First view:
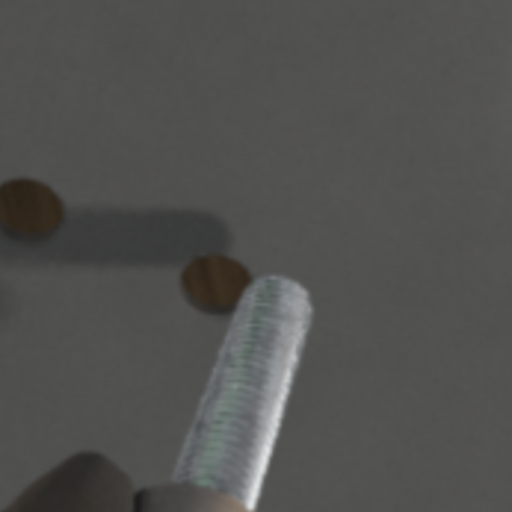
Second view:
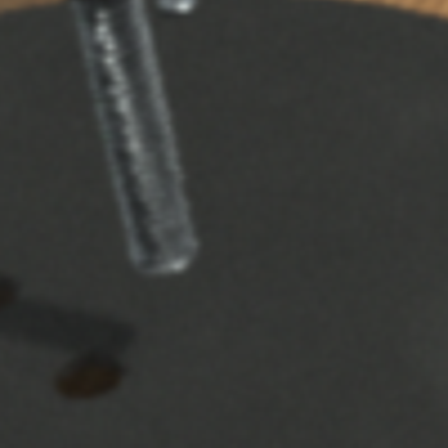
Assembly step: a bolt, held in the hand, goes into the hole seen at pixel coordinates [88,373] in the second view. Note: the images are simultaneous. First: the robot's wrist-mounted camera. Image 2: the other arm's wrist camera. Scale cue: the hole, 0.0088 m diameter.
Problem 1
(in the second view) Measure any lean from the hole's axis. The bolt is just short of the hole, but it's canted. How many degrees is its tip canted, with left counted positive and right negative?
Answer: -5.2°
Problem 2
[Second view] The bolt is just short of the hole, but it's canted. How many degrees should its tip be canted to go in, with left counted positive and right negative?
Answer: +5.2°
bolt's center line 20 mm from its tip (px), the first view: (239, 417)
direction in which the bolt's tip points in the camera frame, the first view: [0.15, -0.39, 0.91]
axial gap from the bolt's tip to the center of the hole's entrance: 13.7 mm
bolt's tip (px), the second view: (165, 258)
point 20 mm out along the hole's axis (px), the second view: (68, 235)
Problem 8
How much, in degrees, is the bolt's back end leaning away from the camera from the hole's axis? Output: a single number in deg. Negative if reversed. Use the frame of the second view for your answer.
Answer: 6.6
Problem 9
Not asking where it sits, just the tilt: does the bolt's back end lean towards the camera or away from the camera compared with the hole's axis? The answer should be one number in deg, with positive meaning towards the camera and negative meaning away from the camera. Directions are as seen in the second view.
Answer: -6.6
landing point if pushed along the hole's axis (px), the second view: (176, 351)
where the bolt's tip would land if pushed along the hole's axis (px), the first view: (283, 235)
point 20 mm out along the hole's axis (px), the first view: (199, 395)
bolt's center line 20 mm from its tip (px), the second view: (131, 108)
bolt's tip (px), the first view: (277, 305)
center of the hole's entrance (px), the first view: (215, 287)
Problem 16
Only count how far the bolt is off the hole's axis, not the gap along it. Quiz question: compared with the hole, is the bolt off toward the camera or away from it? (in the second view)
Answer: Away from it
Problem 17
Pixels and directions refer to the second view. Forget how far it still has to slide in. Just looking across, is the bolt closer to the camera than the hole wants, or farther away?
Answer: farther away
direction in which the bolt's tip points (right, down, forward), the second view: [0.17, 0.92, 0.35]
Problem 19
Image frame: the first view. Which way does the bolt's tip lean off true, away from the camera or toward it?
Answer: Away
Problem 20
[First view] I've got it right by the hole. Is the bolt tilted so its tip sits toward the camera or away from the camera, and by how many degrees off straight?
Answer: Tip away from the camera, 1.6°
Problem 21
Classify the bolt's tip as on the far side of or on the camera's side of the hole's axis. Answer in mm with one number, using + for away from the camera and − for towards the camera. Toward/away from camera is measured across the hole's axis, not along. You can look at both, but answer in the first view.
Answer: -8.4
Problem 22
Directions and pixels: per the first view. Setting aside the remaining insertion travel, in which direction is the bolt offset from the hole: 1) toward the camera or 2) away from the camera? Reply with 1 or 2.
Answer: 1
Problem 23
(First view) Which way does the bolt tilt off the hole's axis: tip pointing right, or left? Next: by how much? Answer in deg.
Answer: 8.2° right
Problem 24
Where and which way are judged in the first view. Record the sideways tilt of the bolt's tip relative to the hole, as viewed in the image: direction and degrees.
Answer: Right, 8.2°
